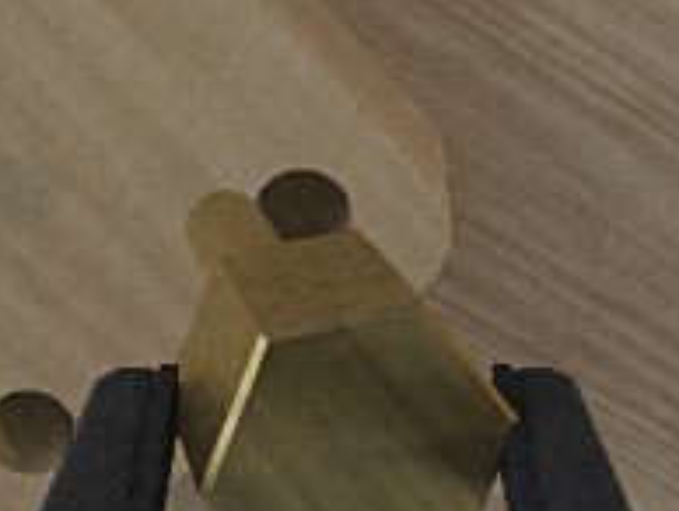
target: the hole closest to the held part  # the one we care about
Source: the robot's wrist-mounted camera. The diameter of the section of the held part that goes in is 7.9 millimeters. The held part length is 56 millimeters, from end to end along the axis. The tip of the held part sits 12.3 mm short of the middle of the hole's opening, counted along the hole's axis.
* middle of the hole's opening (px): [302, 215]
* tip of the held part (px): [225, 229]
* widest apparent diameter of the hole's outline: 99 px
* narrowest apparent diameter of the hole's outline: 91 px
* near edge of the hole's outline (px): [310, 170]
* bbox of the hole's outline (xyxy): [253, 169, 351, 260]
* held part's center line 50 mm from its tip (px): [342, 422]
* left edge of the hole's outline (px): [253, 207]
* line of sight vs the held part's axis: 17°
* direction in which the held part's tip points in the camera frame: [-0.22, -0.06, 0.97]
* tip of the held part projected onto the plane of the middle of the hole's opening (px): [236, 178]
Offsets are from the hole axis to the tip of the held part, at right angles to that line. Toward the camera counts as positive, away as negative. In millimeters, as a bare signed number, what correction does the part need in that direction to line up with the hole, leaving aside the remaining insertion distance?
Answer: -3
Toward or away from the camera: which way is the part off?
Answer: Toward the camera
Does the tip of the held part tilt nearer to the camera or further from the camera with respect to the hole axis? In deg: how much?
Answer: further, 13°
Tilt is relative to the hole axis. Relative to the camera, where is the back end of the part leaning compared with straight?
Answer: Toward the camera
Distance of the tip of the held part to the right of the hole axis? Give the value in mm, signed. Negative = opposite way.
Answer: -7
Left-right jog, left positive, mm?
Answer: -7 mm
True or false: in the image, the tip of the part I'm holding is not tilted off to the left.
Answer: False
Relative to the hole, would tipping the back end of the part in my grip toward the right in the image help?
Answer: No
